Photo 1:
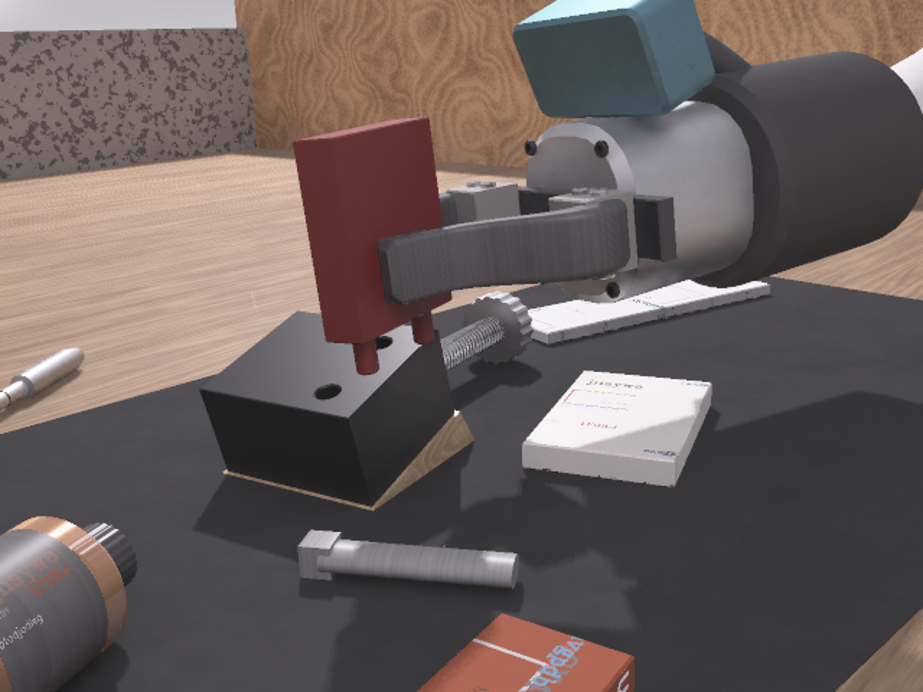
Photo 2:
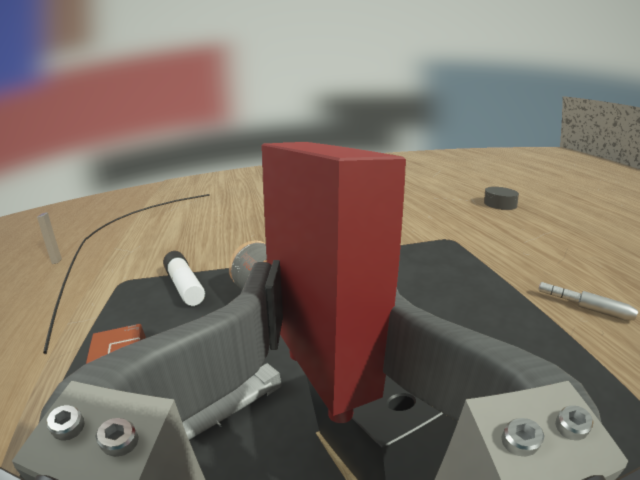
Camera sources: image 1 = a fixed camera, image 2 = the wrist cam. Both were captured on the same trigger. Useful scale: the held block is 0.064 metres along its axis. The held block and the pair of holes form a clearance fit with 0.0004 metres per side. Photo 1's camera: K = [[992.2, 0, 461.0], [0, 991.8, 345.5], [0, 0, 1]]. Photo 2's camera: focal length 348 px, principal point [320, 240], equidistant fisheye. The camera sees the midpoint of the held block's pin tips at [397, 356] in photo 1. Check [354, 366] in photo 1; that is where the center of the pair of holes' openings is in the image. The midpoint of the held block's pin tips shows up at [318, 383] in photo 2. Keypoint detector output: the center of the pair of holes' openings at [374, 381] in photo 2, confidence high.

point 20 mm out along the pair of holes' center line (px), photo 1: [339, 307]
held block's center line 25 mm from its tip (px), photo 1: [385, 270]
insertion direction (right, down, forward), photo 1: [0.16, 0.85, 0.50]
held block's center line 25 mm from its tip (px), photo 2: [318, 309]
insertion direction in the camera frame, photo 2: [0.17, 0.97, 0.17]
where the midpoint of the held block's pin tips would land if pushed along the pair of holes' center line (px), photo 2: [322, 402]
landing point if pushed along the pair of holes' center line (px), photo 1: [402, 376]

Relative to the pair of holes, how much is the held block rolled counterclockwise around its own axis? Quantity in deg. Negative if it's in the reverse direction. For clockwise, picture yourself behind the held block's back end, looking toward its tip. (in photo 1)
-0.6

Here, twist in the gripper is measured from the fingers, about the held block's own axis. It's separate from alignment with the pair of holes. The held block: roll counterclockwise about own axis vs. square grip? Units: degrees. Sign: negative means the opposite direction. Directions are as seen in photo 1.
24.6

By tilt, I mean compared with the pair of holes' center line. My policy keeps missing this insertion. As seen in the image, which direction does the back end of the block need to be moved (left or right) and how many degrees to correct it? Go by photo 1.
Left, 4.6 degrees

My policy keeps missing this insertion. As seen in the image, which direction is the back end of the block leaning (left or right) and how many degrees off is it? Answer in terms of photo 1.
Right, 4.6 degrees

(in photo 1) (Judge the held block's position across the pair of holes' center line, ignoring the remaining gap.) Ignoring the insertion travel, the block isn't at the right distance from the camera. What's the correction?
Move it farther from the camera.

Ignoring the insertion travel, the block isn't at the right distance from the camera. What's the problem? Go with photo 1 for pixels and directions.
It's too close to the camera.

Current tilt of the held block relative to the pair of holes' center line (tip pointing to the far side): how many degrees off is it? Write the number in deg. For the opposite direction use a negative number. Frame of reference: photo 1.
-12.9

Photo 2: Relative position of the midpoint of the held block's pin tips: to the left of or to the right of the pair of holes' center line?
left

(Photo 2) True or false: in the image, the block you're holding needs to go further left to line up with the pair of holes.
False
